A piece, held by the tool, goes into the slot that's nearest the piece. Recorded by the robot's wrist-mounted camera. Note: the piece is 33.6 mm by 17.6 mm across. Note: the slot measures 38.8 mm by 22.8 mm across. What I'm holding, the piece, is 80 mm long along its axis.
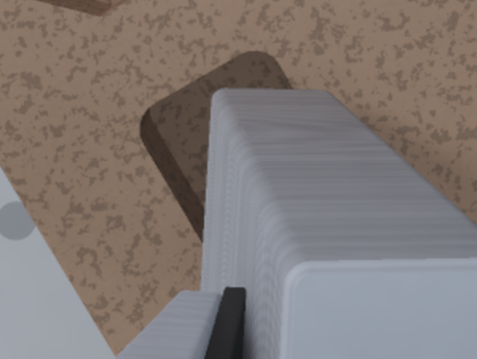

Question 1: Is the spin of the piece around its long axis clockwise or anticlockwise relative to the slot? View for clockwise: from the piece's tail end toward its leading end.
clockwise

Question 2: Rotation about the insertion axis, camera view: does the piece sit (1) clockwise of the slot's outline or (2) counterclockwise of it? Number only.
1

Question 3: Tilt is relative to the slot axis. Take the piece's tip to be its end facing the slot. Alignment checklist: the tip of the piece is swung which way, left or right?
left

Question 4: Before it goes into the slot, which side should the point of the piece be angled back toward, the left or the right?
It should be angled back toward the right.

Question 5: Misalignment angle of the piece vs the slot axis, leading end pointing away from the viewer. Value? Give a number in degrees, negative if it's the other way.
4

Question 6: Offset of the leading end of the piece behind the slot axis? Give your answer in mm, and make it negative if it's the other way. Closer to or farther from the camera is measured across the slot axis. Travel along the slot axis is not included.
0.5

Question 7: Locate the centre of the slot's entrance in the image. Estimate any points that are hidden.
[262, 191]

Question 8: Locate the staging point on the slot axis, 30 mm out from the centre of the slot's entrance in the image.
[258, 271]

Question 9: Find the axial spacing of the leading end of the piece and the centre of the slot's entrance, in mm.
5.4 mm

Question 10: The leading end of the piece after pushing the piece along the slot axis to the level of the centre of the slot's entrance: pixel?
[267, 194]

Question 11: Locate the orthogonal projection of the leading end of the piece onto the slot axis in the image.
[262, 203]

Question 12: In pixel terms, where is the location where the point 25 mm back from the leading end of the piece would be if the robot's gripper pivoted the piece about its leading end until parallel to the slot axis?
[264, 277]
